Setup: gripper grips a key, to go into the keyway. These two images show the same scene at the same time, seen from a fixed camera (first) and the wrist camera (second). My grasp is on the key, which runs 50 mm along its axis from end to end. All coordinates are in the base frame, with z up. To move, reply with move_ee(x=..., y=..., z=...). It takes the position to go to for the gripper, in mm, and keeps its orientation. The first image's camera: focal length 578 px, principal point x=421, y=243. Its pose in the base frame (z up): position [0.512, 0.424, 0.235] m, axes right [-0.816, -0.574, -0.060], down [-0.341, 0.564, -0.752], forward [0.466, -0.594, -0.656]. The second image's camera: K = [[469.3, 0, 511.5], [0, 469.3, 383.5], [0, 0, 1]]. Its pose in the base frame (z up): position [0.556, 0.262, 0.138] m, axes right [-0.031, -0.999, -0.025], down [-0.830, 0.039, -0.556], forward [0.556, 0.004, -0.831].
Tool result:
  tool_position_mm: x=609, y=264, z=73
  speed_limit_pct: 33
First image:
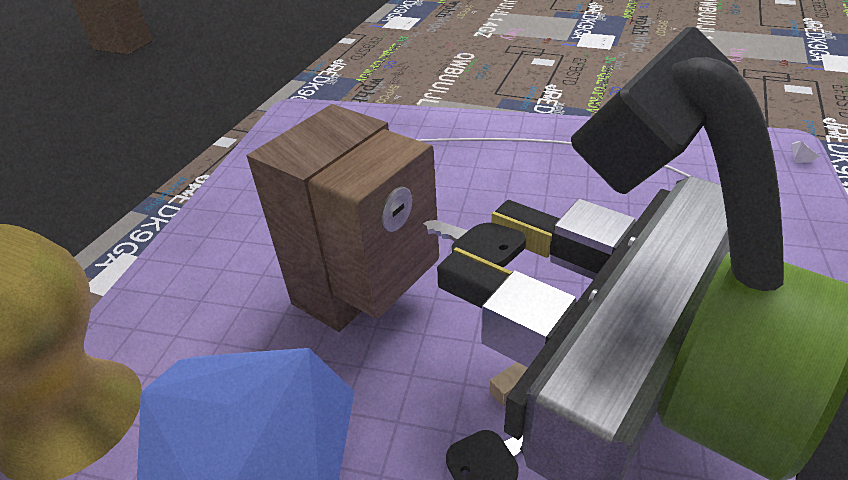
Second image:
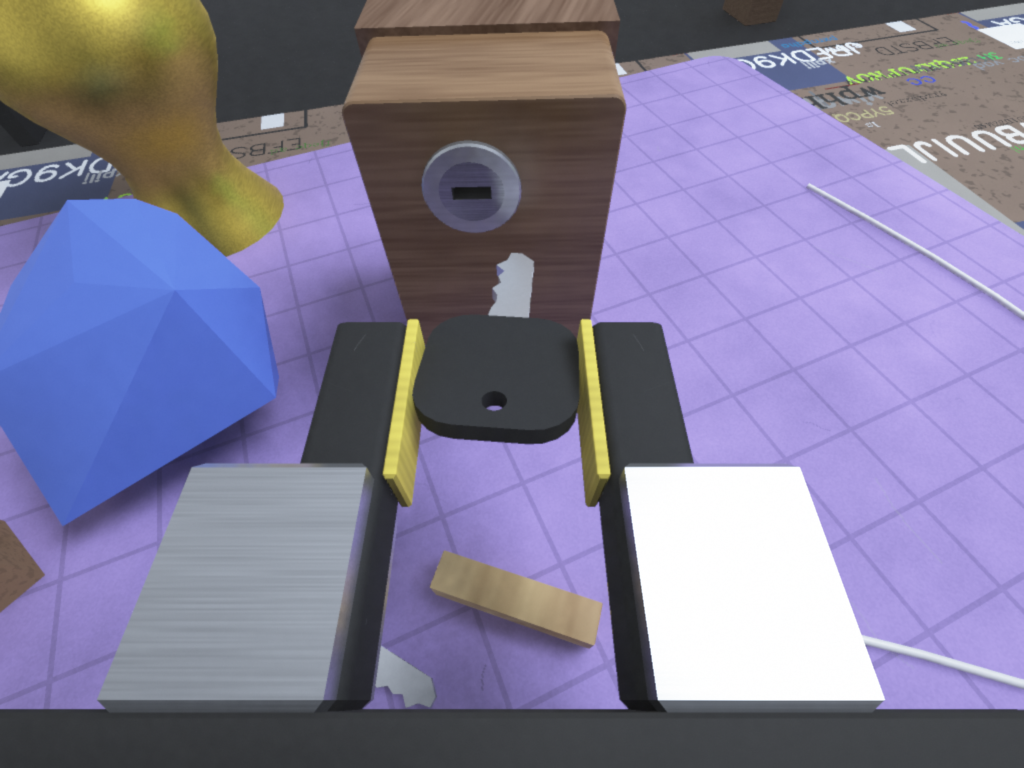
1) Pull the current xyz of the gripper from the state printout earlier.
x=609, y=264, z=73
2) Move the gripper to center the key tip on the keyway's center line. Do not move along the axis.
move_ee(x=609, y=273, z=85)
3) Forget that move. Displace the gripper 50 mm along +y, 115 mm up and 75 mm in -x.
move_ee(x=534, y=314, z=188)
